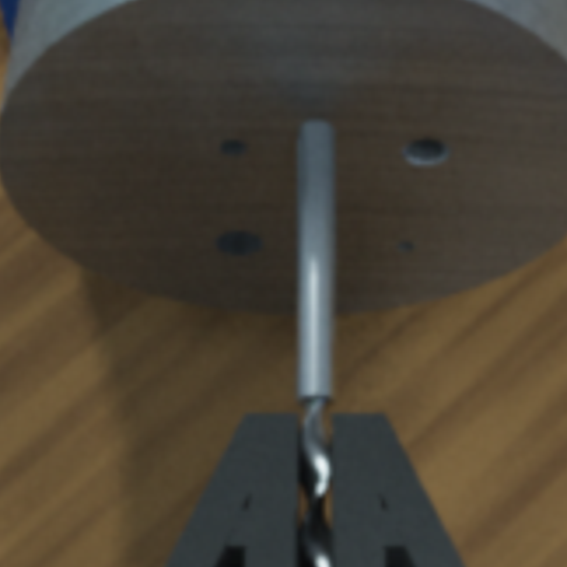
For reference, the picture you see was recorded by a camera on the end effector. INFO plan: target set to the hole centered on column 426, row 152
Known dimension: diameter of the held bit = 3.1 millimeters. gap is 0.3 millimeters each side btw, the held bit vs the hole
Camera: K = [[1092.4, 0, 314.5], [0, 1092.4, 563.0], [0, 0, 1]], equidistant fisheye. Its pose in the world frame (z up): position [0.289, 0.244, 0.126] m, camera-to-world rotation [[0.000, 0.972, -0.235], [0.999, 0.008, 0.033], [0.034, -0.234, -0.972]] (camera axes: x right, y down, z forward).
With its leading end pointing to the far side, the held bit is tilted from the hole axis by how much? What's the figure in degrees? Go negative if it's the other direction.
0
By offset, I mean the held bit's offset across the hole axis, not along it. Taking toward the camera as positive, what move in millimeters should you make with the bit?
-6 mm
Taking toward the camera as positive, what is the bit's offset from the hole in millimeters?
6 mm
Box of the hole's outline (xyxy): [406, 140, 446, 163]
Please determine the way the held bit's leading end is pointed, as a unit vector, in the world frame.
[-1.00, 0.00, 0.01]
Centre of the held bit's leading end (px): [316, 128]
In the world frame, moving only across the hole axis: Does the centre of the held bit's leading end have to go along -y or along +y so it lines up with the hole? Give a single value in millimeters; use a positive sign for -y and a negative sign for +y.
-10
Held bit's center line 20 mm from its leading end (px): [315, 328]
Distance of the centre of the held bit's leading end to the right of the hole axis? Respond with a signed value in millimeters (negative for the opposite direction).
-10
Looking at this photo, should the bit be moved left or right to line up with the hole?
It should be moved right.
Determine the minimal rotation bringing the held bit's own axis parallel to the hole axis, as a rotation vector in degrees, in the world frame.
[0, 0, 0]
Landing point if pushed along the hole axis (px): [316, 117]
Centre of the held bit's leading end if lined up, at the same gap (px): [427, 162]
